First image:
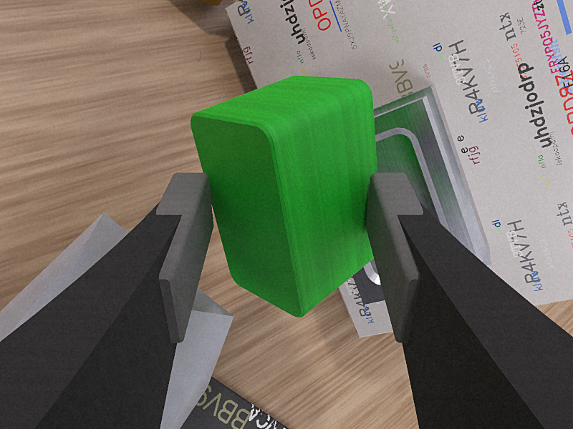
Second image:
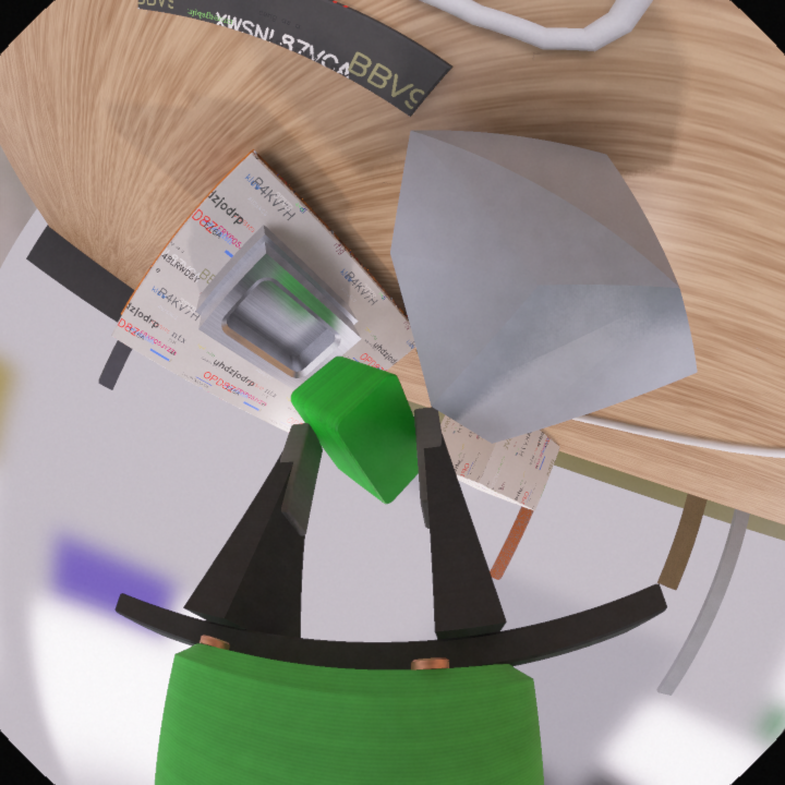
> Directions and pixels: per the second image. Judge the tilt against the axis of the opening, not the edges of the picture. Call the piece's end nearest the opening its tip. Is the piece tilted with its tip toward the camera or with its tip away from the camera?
It's tilted 18° with its tip away from the camera.
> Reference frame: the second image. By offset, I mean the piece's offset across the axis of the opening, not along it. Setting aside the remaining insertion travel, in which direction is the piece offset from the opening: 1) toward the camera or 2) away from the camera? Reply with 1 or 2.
2
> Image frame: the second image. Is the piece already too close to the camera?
No
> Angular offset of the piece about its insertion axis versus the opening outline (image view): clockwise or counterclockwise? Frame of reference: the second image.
clockwise
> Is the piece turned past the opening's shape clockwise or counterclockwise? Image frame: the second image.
clockwise
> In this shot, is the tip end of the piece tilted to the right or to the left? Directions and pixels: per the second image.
It's tilted to the left.
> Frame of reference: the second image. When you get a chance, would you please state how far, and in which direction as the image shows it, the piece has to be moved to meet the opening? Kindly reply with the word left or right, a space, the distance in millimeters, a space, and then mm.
left 10.9 mm
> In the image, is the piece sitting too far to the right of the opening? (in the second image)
Yes
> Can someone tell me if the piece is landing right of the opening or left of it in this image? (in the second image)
It's landing right of it.
